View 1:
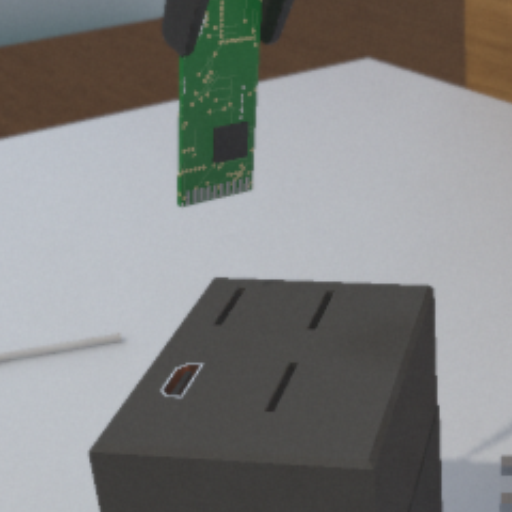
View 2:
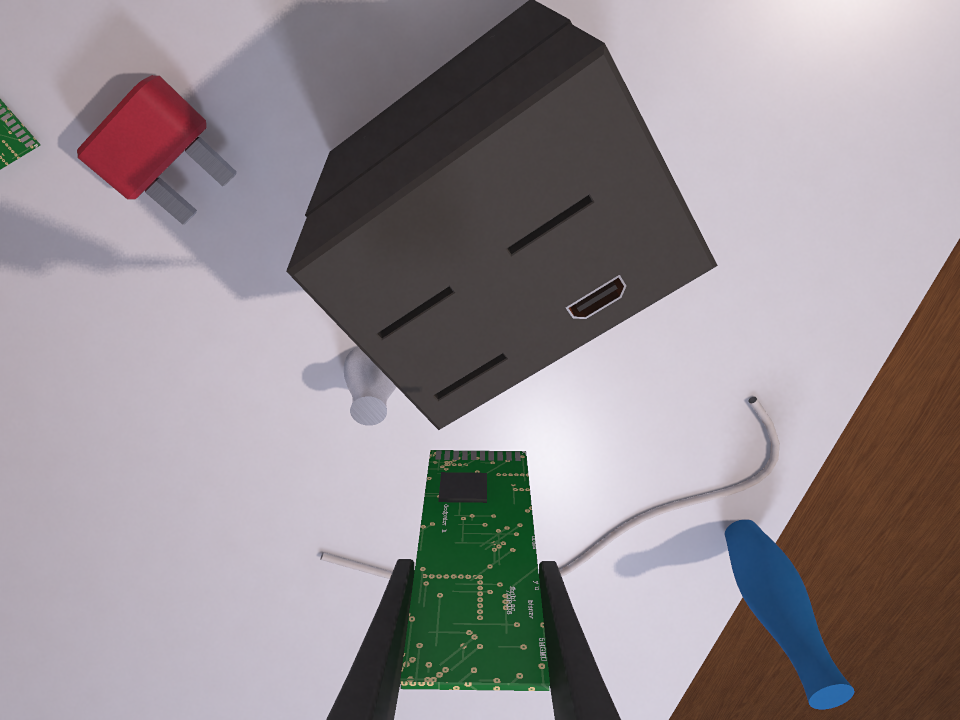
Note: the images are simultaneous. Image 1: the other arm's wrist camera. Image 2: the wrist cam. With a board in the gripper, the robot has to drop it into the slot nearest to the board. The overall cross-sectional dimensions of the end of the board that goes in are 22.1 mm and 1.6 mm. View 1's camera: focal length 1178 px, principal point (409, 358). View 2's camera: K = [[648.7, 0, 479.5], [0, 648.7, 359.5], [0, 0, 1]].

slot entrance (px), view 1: (230, 305)
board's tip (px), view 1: (215, 198)
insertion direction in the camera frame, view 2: [-0.08, -0.55, 0.83]
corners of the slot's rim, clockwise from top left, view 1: (238, 286), (245, 287), (220, 325), (213, 324)
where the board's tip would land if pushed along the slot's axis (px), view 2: (469, 380)
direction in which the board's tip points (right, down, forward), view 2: [0.01, -0.45, 0.89]
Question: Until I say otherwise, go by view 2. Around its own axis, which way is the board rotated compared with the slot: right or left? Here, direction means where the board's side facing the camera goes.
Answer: right
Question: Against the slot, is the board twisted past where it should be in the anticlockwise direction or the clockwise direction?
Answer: clockwise
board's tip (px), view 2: (478, 452)
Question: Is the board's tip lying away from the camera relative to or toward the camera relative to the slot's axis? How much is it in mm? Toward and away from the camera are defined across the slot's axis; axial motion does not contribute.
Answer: 0.9 mm away
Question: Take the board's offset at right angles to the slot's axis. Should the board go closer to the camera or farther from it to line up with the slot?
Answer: Closer
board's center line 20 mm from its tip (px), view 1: (218, 120)
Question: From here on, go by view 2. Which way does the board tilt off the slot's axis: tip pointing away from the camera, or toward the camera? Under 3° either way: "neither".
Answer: away
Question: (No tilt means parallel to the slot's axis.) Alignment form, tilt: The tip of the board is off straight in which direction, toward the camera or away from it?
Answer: The tip is off straight by 7° away from the camera.
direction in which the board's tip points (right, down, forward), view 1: [-0.11, 0.86, 0.49]
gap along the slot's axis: 29.3 mm
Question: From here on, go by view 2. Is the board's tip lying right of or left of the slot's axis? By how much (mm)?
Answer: 0.2 mm left
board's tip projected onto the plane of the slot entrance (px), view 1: (228, 304)
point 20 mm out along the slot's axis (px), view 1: (221, 233)
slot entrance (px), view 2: (469, 377)
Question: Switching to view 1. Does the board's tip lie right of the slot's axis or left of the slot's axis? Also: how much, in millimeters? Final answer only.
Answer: 0.4 mm left
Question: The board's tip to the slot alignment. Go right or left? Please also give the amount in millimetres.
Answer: 0.4 mm right
